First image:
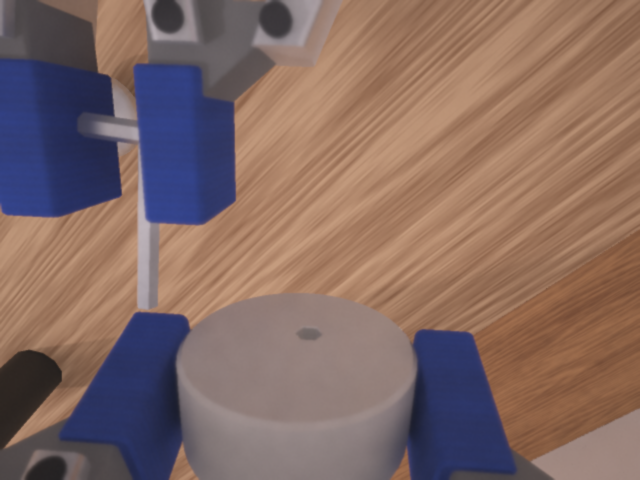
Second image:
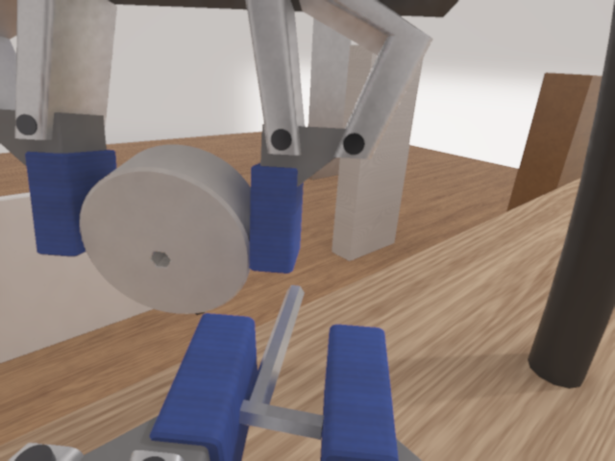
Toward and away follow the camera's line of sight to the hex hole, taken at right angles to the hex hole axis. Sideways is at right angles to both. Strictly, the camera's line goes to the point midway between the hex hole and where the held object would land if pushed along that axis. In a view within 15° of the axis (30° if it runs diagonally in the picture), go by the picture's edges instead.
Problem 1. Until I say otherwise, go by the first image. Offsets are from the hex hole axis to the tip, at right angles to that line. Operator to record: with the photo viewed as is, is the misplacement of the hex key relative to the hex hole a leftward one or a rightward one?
Leftward
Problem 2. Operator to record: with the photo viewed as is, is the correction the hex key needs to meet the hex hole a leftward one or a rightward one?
Rightward
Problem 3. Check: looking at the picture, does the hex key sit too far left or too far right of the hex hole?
Too far left
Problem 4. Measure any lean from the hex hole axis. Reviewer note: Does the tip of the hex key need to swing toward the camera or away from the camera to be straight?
The tip needs to swing 2° toward the camera.
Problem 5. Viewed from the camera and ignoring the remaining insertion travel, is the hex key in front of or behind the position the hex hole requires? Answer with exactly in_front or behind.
behind
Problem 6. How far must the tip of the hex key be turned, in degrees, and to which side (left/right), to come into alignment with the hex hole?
6 degrees, right
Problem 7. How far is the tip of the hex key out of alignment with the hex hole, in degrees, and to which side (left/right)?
6 degrees, left
